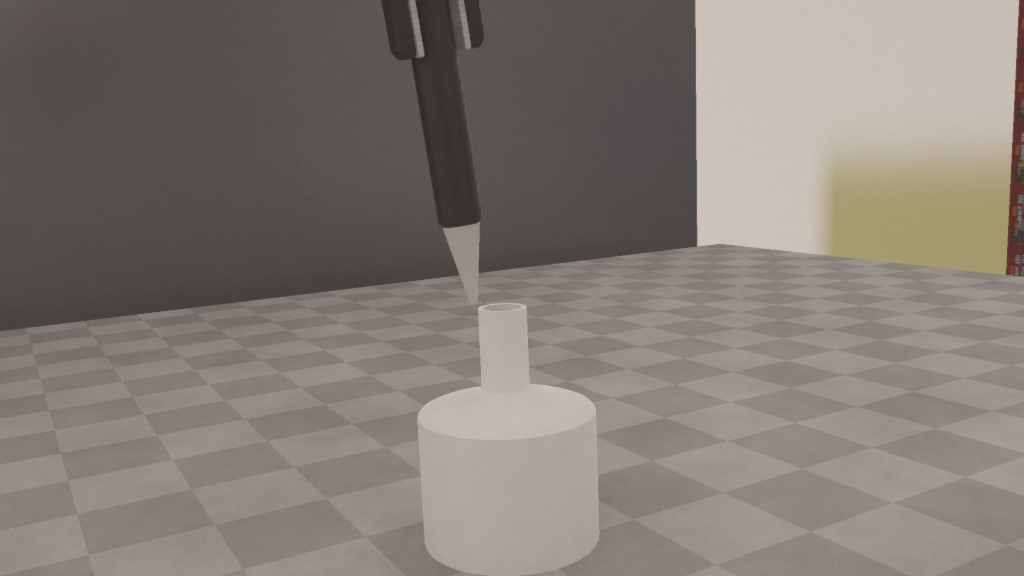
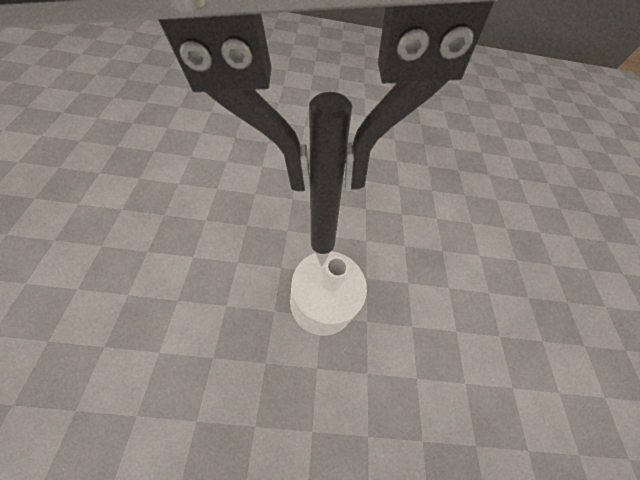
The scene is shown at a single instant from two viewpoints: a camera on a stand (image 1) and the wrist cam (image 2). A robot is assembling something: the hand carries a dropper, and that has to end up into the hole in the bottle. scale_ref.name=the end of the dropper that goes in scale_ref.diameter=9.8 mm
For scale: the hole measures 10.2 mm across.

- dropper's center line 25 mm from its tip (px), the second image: x=323, y=240
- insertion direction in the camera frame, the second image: [-0.11, 0.51, 0.85]
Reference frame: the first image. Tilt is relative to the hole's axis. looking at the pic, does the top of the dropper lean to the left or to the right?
left
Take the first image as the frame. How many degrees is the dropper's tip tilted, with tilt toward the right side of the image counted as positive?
6°
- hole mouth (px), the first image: x=502, y=307
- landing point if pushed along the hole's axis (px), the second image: x=321, y=266
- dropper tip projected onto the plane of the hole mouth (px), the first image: x=474, y=312
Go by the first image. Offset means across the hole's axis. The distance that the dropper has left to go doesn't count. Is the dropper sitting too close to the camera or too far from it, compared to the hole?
Too close
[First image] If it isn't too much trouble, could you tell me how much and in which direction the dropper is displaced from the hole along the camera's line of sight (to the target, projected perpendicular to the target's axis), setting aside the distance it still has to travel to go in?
5 mm toward the camera
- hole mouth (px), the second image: x=337, y=266
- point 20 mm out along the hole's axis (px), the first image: x=499, y=233
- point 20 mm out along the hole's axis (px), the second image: x=344, y=250
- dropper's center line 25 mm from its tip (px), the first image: x=458, y=209
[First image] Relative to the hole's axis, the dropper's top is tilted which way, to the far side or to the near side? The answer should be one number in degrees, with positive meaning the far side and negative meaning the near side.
0
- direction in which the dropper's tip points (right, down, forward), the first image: [0.15, 0.97, 0.17]
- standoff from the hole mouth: 2 mm
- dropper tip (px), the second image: x=321, y=264
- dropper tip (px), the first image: x=473, y=303
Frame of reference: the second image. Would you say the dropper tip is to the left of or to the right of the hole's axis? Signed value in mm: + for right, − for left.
-8
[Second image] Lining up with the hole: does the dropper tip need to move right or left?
right
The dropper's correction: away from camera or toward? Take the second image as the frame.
Away from the camera.
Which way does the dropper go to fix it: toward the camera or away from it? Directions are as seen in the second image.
Away from the camera, 3 mm.
